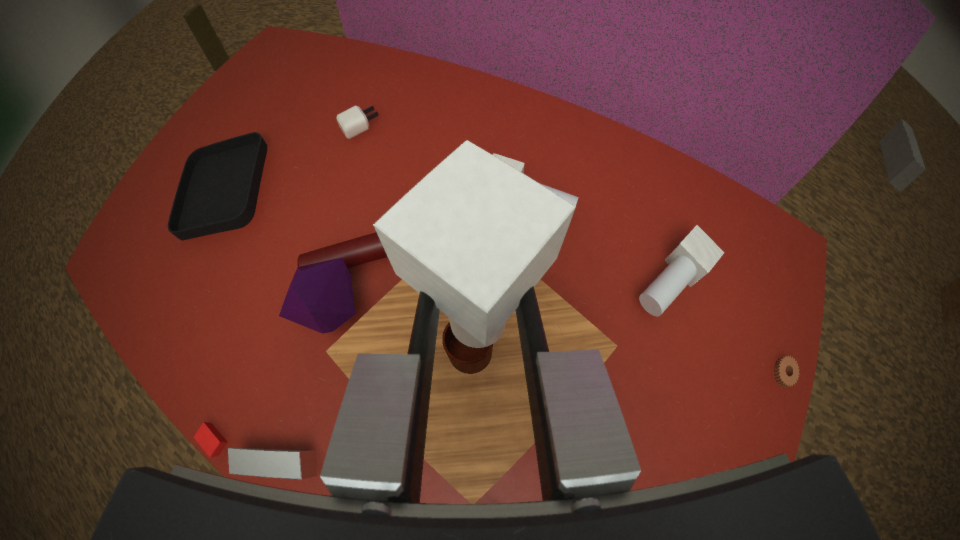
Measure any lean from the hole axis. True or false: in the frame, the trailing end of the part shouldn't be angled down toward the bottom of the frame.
False

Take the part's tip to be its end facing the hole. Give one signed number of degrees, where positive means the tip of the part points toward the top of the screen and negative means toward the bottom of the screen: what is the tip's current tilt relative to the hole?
-2

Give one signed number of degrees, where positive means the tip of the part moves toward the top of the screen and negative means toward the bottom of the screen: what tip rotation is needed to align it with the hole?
2

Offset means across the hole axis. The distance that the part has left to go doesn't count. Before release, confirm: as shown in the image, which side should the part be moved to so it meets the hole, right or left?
Left

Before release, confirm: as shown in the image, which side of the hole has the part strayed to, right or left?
Right
